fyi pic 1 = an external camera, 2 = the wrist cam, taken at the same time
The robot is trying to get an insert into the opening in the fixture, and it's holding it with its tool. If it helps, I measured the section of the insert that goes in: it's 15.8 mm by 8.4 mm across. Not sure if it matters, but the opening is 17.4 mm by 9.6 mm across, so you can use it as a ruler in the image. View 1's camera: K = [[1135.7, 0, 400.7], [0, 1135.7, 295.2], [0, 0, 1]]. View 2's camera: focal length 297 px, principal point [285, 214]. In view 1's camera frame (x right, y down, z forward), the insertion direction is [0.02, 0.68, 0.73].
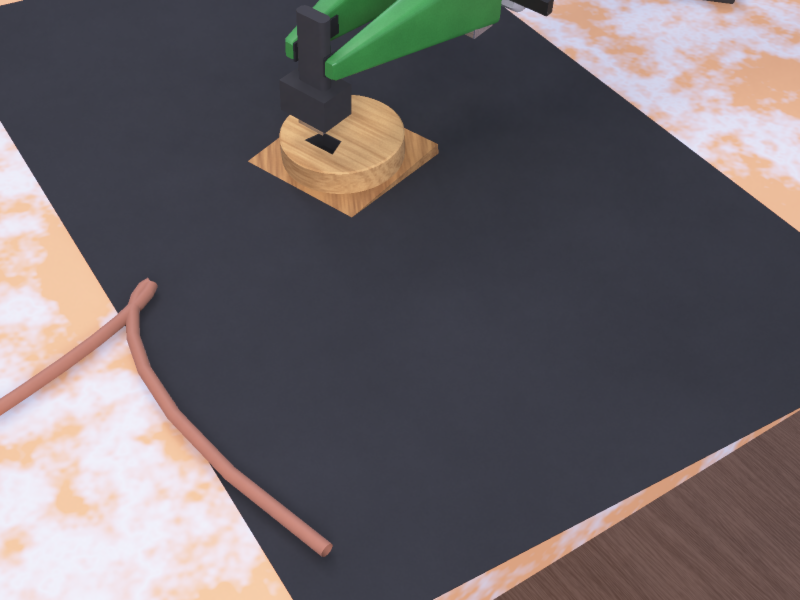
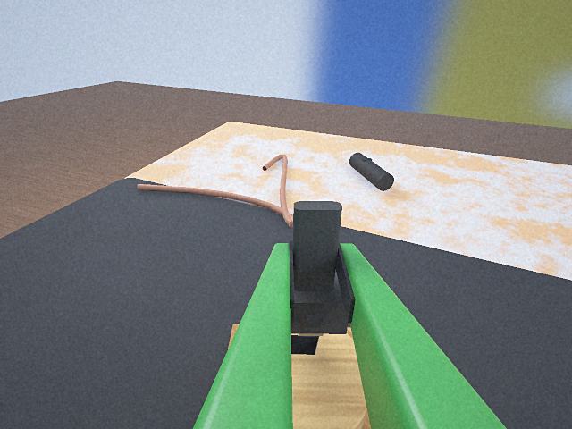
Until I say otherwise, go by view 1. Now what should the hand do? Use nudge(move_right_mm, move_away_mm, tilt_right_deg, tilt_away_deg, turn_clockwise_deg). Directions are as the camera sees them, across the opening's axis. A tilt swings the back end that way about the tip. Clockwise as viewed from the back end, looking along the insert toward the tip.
nudge(3.5, -1.7, -3, 0, 0)
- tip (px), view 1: [316, 125]
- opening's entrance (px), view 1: [325, 141]
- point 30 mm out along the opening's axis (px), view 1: [320, 92]
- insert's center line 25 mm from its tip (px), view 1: [315, 83]
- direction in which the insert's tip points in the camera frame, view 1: [-0.03, 0.68, 0.73]
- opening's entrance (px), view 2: [300, 344]
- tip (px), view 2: [310, 328]
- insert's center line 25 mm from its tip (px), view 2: [312, 286]
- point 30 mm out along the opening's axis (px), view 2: [305, 294]
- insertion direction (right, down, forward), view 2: [-0.04, 0.89, 0.45]
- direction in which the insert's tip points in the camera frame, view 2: [0.00, 0.88, 0.48]
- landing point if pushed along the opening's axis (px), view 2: [308, 342]
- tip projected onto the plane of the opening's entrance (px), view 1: [317, 140]
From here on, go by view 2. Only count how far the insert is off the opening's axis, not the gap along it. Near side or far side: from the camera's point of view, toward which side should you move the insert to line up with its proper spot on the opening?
Near side
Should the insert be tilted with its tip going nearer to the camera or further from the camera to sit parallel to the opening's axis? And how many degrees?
2° nearer
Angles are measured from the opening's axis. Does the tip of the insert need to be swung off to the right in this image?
No.
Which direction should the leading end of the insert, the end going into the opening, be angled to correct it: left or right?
left
